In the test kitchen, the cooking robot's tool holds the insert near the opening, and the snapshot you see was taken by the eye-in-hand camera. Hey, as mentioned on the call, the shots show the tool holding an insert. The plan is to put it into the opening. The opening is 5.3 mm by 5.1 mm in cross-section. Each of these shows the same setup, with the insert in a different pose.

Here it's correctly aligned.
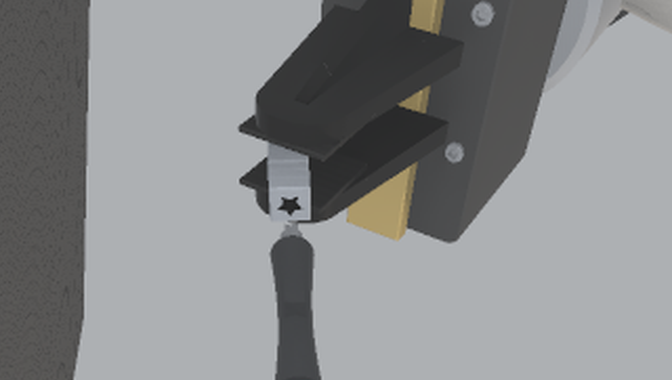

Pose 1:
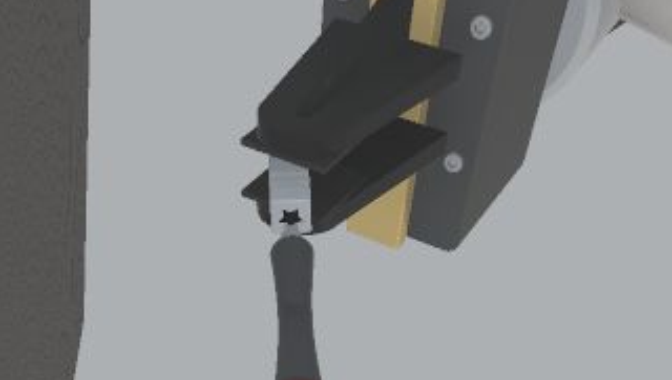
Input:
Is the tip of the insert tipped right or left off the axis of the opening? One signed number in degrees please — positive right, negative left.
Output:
0

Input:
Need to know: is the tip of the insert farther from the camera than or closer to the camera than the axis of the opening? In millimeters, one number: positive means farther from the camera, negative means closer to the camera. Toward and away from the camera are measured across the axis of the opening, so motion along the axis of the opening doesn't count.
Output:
-3

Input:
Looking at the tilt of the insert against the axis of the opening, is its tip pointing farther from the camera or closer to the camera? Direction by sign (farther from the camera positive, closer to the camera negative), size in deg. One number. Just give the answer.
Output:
0
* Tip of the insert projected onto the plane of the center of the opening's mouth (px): (290, 206)

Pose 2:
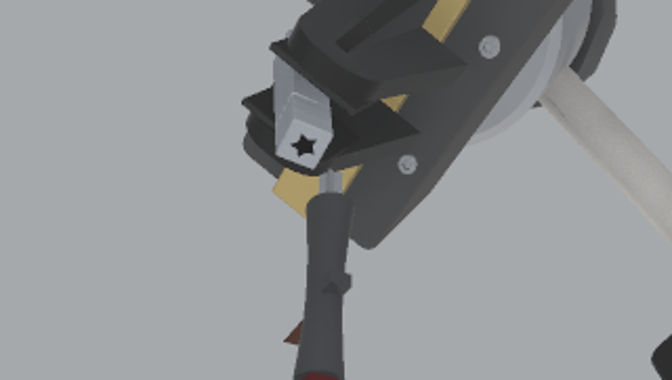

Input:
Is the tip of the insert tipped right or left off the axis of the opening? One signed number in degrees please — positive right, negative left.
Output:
7

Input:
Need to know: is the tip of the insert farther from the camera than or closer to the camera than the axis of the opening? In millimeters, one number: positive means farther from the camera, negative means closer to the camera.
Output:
0

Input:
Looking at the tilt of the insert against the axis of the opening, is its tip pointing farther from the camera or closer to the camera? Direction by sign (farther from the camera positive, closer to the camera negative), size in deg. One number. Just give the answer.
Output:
-14
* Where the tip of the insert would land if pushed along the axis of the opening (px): (329, 142)
